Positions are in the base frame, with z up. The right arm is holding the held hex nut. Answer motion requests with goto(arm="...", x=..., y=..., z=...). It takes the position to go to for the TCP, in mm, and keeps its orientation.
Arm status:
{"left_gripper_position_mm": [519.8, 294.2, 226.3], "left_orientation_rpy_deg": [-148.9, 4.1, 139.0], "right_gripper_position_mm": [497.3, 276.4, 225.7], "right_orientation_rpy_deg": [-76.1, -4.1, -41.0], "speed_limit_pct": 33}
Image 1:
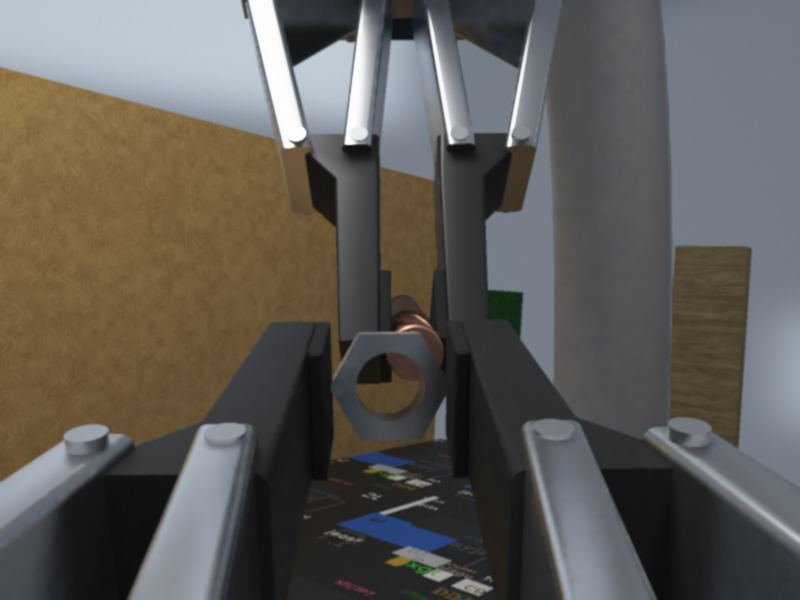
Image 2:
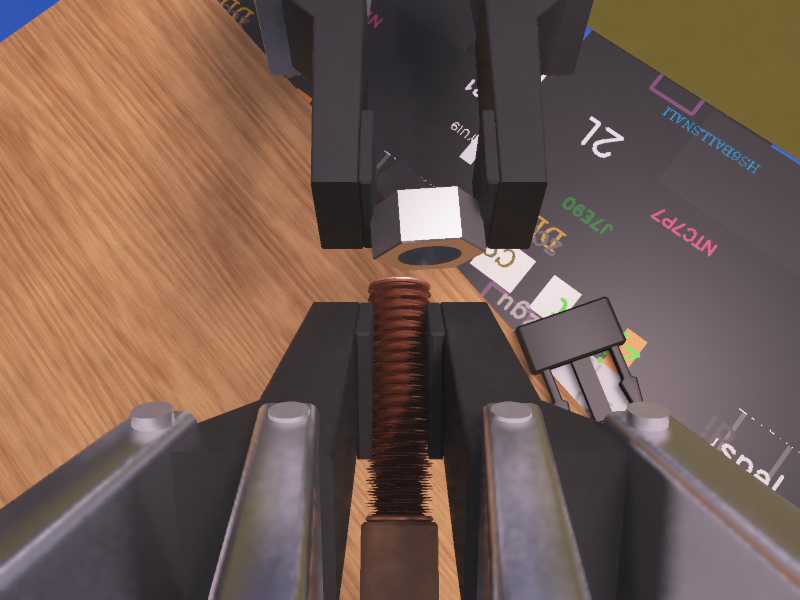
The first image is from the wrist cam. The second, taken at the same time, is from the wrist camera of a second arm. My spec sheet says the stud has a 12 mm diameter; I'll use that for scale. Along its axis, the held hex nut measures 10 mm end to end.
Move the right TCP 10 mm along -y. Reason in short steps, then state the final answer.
Now at [497.3, 276.4, 225.7]
Move by [0.0, -10.0, 0.0]
x: 497.3 + 0.0 = 497.3
y: 276.4 - 10.0 = 266.4
z: 225.7 + 0.0 = 225.7
Answer: goto(arm="right", x=497.3, y=266.4, z=225.7)
